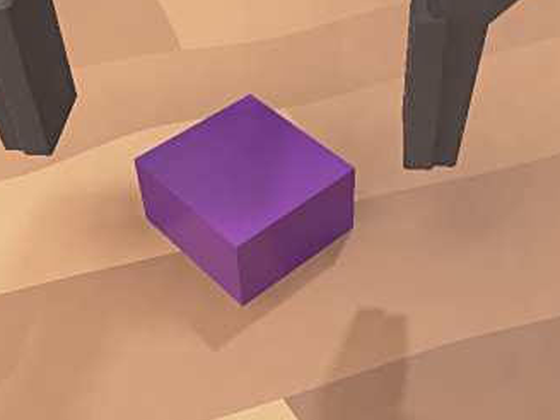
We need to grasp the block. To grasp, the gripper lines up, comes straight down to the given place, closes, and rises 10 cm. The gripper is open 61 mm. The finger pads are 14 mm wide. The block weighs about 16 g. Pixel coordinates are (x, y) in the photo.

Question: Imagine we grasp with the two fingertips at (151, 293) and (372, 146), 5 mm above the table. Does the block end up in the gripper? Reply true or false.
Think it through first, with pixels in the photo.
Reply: Way in: clear.
The fingers overlap it by 13 mm from their tips.
Width at the pads: 30 mm
Once gripped, the pads press on it head-on.
Weight: about 16 g
Center of mass: (246, 194), 5 mm horizontally from the middle of where it's gripped
The pads can hold that.
Answer: true
